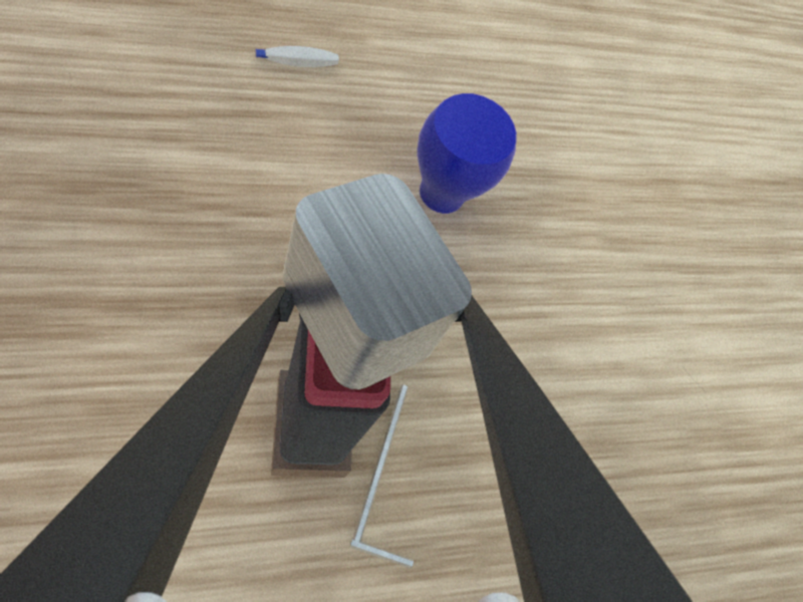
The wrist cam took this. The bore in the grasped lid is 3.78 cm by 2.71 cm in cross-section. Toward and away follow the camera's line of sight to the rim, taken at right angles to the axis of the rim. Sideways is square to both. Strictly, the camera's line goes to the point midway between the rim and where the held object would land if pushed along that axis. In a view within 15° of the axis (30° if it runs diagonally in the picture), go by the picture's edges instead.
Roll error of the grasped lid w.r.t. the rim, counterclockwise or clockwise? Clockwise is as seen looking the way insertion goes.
counterclockwise
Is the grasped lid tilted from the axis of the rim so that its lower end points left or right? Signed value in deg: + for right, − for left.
0
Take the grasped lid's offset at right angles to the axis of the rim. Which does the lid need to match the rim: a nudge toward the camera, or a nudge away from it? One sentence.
It needs a nudge away from the camera.
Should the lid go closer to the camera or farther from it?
Farther
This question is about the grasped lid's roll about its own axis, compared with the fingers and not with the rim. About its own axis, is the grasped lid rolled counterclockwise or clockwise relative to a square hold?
counterclockwise
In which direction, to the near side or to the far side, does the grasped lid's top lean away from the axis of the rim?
far side
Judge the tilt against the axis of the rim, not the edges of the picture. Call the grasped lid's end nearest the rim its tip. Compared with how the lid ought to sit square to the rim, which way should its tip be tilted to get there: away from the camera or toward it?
Away from the camera
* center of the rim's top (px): (350, 342)
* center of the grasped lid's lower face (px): (358, 309)
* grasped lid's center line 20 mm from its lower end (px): (374, 274)
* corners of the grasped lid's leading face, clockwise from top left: (274, 267), (369, 234), (441, 351), (344, 397)
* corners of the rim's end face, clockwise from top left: (313, 286), (390, 293), (390, 401), (307, 396)
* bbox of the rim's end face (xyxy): [307, 286, 390, 401]
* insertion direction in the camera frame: [-0.22, 0.39, 0.89]
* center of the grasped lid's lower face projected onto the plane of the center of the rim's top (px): (343, 342)
